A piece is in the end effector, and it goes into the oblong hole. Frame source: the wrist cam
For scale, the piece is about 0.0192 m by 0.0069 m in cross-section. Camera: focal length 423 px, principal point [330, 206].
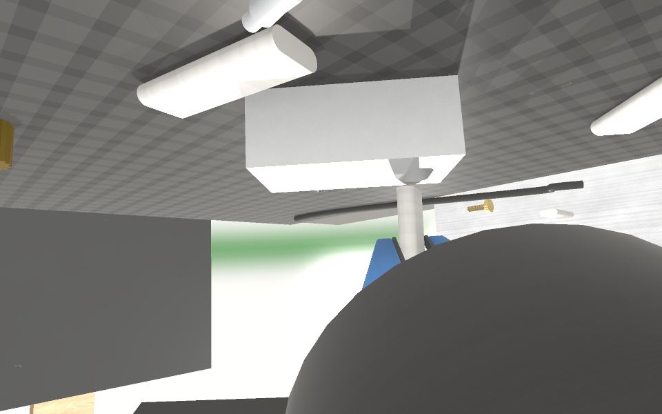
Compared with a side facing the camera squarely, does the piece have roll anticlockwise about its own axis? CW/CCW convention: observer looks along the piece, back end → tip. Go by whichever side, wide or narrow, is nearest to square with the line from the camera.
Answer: Yes
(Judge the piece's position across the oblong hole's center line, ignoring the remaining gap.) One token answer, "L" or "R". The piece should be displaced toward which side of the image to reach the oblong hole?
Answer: R
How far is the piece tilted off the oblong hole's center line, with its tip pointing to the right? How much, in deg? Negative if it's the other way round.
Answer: +2
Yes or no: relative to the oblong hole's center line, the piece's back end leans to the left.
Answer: Yes
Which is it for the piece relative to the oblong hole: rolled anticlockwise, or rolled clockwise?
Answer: Anticlockwise
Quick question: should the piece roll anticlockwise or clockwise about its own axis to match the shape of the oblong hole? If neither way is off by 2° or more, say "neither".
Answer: Clockwise
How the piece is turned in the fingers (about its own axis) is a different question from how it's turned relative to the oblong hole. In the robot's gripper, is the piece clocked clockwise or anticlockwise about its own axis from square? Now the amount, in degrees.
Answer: Anticlockwise, 21°
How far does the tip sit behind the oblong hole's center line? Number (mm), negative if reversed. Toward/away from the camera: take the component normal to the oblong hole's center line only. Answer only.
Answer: +13.0
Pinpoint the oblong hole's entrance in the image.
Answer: [417, 175]
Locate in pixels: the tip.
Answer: [409, 190]
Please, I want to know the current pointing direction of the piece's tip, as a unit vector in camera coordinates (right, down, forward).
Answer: [-0.02, -0.99, 0.16]
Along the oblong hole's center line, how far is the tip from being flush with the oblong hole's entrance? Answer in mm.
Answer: 3.0 mm
